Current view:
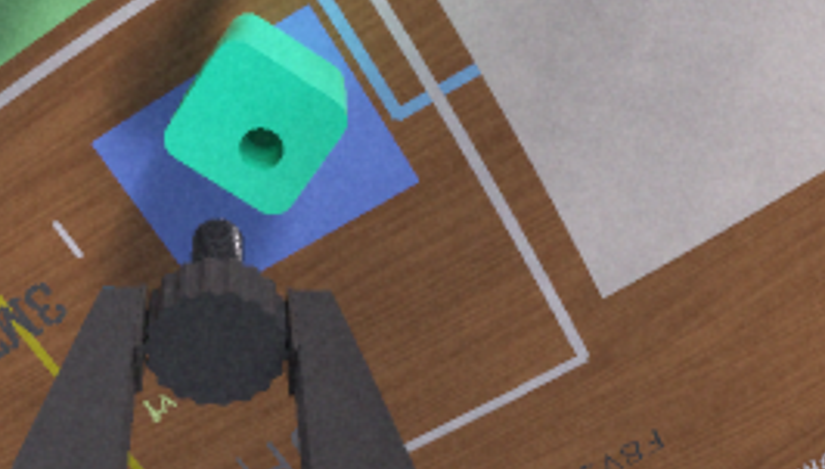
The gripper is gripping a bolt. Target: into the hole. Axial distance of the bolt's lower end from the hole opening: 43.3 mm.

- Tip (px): [217, 239]
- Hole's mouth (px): [261, 149]
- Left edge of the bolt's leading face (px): [193, 235]
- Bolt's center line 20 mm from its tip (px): [216, 298]
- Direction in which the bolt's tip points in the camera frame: [-0.02, -0.52, 0.85]
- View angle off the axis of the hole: 19 degrees
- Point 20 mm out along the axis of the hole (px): [255, 178]
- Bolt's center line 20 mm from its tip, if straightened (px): [205, 285]
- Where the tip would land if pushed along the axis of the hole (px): [236, 165]
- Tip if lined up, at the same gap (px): [247, 220]
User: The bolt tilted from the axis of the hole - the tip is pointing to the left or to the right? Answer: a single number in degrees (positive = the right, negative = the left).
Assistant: -7
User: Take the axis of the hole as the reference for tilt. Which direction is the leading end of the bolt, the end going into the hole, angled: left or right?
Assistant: left
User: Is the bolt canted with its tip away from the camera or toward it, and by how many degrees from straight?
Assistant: Tip toward the camera, 6°
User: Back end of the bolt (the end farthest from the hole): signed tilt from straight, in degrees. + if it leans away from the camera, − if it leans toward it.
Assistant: 6°
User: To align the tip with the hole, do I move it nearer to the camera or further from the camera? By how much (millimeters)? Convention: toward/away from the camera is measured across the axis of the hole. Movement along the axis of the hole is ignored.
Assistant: Nearer, 5 mm
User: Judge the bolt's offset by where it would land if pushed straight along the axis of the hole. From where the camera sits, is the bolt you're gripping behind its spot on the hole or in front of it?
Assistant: Behind
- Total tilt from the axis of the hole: 9 degrees
